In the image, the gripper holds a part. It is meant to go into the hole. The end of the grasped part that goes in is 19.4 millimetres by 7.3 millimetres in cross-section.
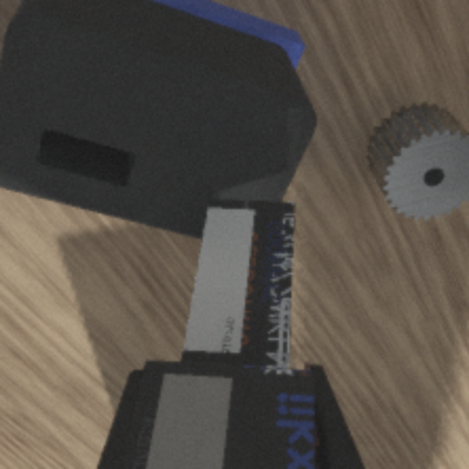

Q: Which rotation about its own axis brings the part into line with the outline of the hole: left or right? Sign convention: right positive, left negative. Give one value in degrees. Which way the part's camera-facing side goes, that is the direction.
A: 22
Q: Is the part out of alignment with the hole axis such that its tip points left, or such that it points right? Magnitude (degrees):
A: right, 10 degrees
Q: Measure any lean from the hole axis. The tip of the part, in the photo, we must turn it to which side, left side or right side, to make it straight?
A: left
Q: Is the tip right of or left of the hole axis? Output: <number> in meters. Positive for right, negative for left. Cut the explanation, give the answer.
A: 0.0369
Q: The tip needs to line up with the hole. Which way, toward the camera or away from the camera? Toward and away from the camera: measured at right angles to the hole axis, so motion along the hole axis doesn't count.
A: toward
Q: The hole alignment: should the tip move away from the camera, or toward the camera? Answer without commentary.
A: toward
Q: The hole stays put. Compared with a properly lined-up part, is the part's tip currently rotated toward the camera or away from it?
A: The tip is rotated 10° toward the camera.
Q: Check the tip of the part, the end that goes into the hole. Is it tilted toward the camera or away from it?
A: Toward the camera
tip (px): (252, 212)
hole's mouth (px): (86, 159)
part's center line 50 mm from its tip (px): (232, 397)
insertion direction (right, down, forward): [-0.08, -0.59, 0.80]
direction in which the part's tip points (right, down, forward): [0.11, -0.71, 0.69]
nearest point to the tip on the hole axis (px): (83, 172)
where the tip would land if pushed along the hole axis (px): (248, 199)
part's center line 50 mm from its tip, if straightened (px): (287, 368)
